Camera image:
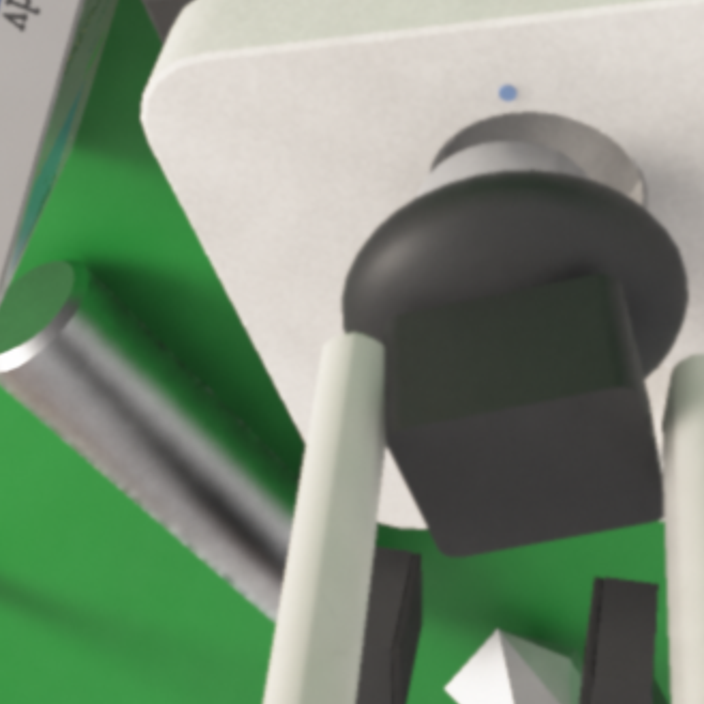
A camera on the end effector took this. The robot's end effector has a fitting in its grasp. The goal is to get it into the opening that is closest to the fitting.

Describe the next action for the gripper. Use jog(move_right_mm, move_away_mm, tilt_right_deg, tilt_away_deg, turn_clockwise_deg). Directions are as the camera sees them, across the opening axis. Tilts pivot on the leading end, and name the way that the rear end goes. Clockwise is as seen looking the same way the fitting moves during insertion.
jog(3.5, -0.2, -11, 0, 0)
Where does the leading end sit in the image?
(504, 205)
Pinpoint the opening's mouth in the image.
(537, 196)
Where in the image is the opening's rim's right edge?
(640, 212)
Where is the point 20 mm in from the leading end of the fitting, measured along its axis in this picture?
(518, 342)
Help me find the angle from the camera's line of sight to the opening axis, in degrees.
44
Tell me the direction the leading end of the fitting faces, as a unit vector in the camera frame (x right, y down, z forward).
[-0.07, -0.75, 0.66]
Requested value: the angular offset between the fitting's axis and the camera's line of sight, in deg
45
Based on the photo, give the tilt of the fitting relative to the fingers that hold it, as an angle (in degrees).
7
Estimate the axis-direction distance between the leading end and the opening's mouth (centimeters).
0.20
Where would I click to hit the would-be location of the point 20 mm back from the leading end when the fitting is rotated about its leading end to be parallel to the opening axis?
(482, 339)
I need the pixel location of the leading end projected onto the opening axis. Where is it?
(535, 208)
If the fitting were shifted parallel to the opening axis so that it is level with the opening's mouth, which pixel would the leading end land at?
(506, 193)
